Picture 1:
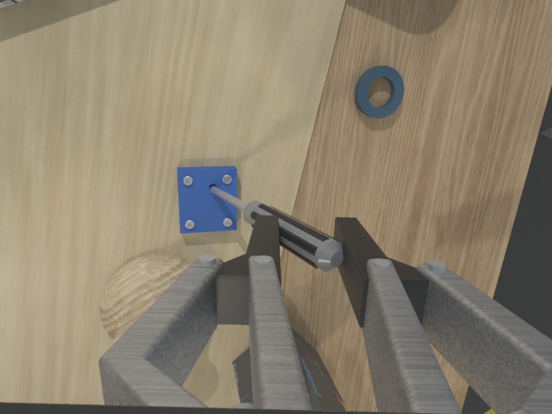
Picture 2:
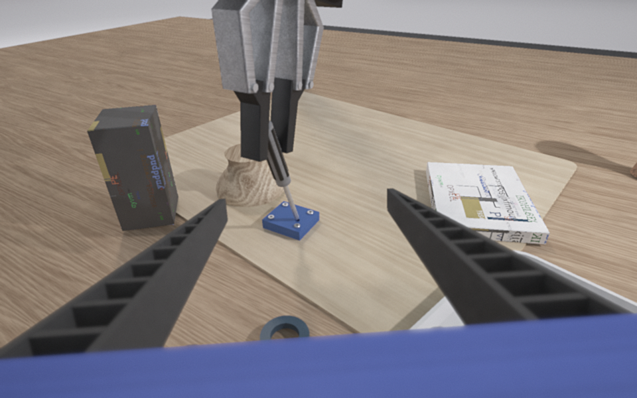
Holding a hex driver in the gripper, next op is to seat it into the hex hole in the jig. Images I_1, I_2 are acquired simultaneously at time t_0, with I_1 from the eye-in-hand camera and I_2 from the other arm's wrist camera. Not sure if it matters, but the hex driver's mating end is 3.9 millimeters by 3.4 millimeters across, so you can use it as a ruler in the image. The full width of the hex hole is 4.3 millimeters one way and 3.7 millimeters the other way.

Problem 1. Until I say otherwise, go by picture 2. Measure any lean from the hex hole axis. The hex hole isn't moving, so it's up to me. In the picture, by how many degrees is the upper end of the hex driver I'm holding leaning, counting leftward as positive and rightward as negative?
10.5°

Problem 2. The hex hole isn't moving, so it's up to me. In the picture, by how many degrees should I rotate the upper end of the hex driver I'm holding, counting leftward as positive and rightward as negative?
-10.5°

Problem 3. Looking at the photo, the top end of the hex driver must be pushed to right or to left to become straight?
right

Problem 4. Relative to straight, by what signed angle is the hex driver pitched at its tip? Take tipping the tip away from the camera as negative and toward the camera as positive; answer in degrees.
-16.2°

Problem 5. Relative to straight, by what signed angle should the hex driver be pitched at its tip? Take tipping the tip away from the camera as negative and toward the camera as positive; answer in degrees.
+16.2°
